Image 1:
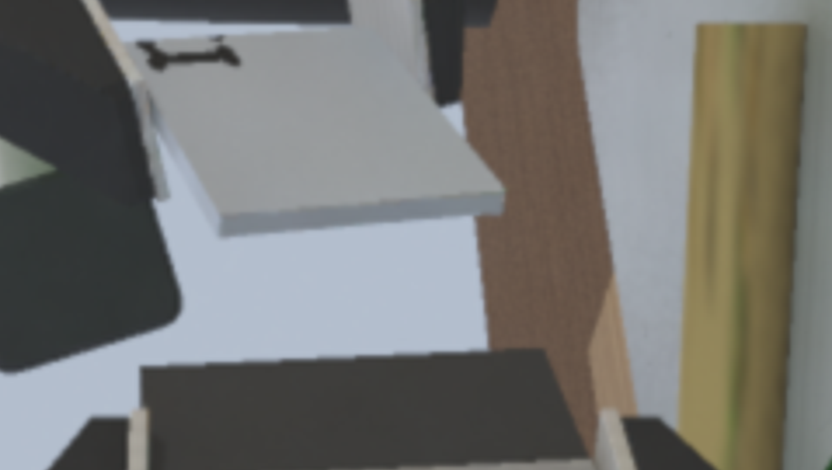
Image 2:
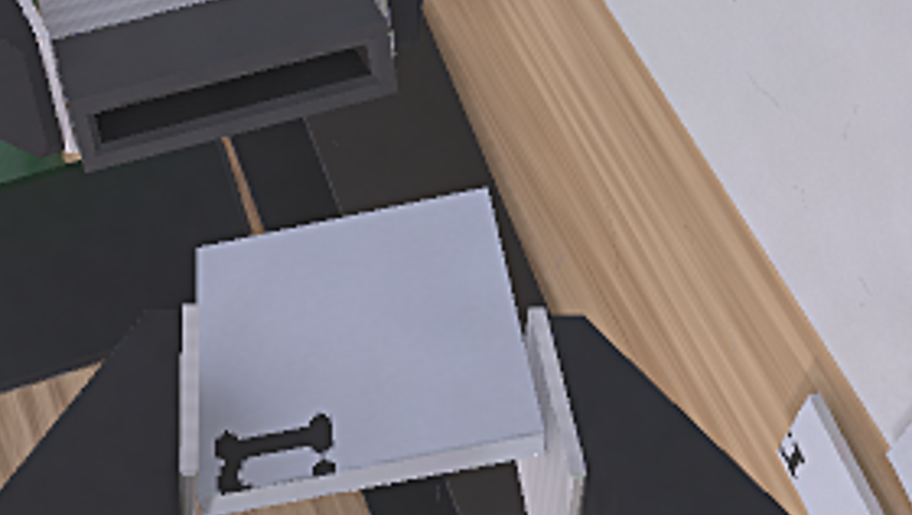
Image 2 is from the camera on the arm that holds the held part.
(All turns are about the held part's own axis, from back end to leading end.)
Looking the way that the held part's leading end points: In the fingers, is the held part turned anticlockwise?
Yes
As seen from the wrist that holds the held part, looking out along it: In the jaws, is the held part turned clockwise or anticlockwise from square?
Anticlockwise
